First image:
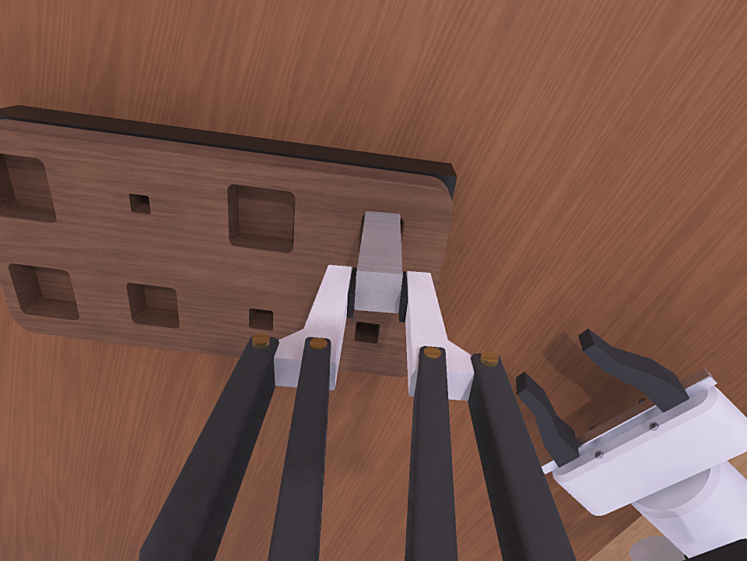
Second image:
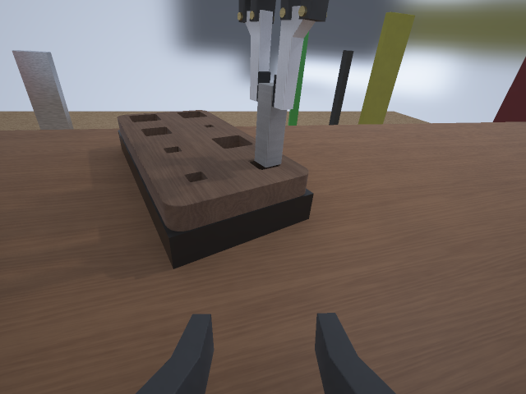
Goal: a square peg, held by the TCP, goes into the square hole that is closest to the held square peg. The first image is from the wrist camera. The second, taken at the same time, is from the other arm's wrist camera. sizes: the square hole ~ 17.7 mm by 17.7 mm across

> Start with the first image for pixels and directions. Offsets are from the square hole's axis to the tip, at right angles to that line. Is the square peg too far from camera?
No
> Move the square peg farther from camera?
Yes
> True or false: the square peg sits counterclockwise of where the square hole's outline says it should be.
True.
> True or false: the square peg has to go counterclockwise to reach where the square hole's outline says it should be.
False.
